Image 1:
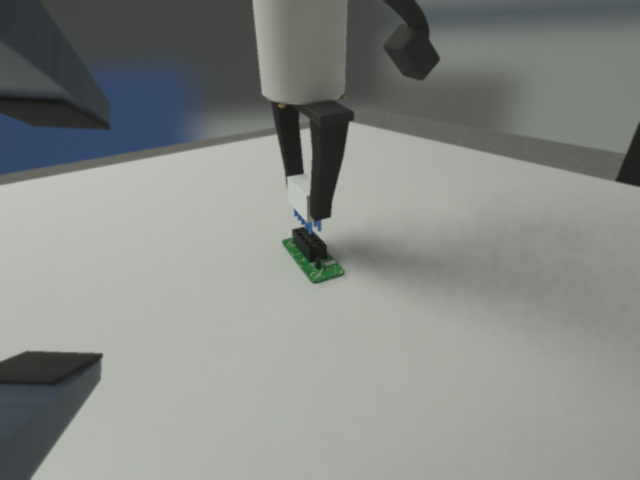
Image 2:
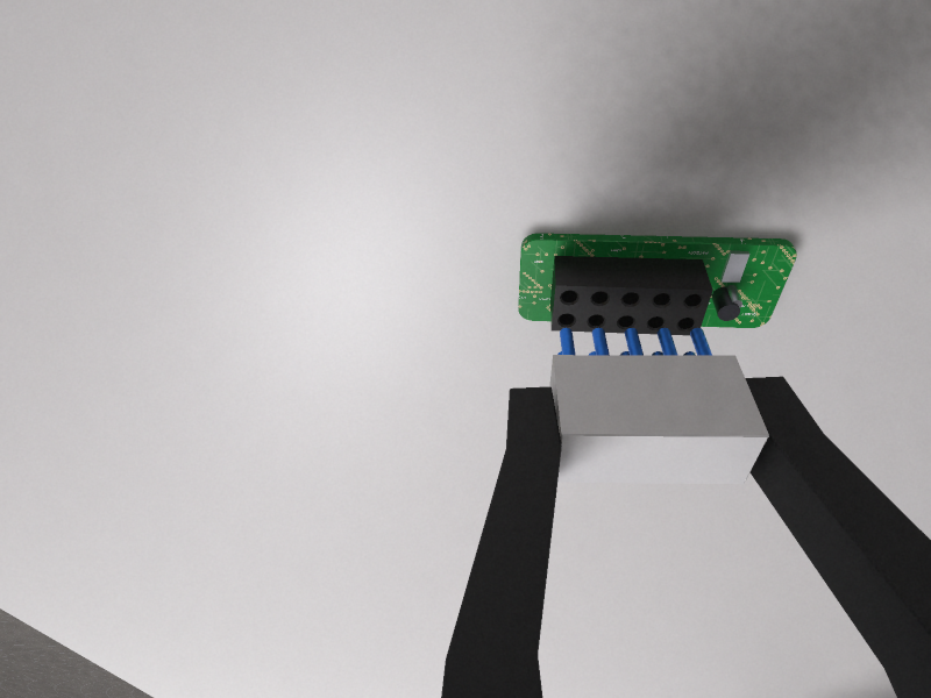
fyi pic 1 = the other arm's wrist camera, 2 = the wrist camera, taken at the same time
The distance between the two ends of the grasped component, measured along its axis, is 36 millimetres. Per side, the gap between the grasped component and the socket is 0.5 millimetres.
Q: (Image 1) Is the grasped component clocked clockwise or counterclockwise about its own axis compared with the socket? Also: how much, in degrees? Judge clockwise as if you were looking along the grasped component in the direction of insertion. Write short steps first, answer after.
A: Across its leading end, its midline runs from x=301, y=224 to x=313, y=221
Matched to the socket, that would run from x=301, y=224 to x=313, y=221
So it's rolled about 0°
Answer: 0°

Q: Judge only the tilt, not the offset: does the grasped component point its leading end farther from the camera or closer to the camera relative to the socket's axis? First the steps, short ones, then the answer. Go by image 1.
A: If it were straight, the grasped component would be seen about 63° from end-on
It's seen about 61° from end-on
Its back end leans 63 - 61 = 2° closer to the camera, so its leading end points farther from the camera
Answer: Farther

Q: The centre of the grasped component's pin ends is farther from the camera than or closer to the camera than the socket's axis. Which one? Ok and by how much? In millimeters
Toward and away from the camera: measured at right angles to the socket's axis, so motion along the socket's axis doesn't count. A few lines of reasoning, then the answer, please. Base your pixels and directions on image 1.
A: Image 1: leading end at x=307, y=223, socket at x=308, y=236
Image 2: leading end at x=628, y=344, socket at x=628, y=311
Let g be the gap along the axis, d the offset away from image 1's camera, and s the offset to the right in image 1
s ≈ -0.7 mm
In image 1 it looks 11.8 mm out along the axis: 0.87 g + 0.49 d = 11.8
In image 2 it looks 8.2 mm out along the axis: 0.66 g - 0.47 d - 0.59 s = 8.2
Solving: g = 12.8 mm, d = 1.4 mm
Answer: Farther, 1.4 mm

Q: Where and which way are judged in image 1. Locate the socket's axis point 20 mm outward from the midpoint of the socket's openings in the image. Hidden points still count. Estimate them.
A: x=307, y=215

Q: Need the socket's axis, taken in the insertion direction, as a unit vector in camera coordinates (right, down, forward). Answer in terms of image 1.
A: [0.03, 0.87, 0.49]

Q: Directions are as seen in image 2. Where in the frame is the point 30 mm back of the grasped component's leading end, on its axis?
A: x=651, y=439

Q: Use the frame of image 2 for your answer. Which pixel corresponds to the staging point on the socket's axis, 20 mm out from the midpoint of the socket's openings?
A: x=637, y=364

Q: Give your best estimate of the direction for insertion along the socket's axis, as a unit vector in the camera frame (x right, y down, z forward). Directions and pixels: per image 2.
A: [0.08, -0.69, 0.72]

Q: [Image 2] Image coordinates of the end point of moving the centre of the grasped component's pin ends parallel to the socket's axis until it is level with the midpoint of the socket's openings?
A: x=623, y=311

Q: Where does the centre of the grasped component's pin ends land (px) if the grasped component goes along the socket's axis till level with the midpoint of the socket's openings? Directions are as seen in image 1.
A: x=307, y=236
